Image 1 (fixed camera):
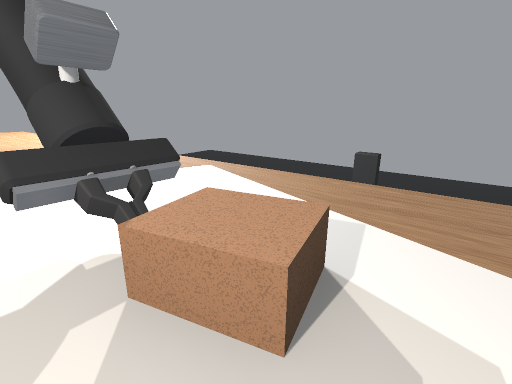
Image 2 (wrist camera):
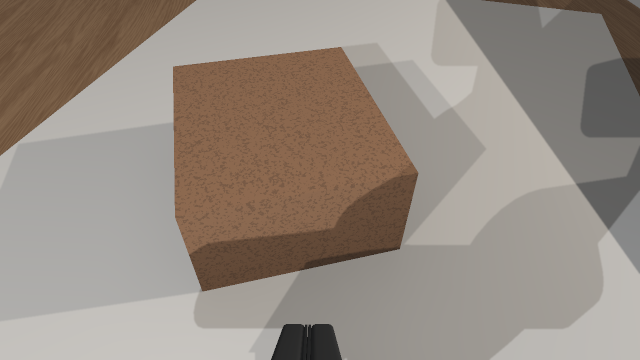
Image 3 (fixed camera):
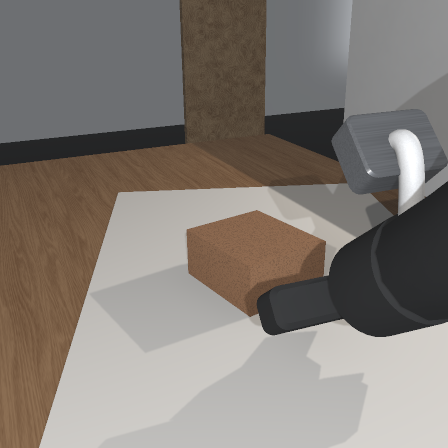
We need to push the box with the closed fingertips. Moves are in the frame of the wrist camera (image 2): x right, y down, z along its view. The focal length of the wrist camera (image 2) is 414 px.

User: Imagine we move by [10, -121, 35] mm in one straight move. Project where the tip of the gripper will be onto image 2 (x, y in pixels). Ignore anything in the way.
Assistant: [333, 22]

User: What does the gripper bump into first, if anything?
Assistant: The box

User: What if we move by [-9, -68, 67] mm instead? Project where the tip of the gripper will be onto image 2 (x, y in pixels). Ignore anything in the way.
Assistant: [294, 157]

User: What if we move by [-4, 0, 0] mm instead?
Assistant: [294, 354]
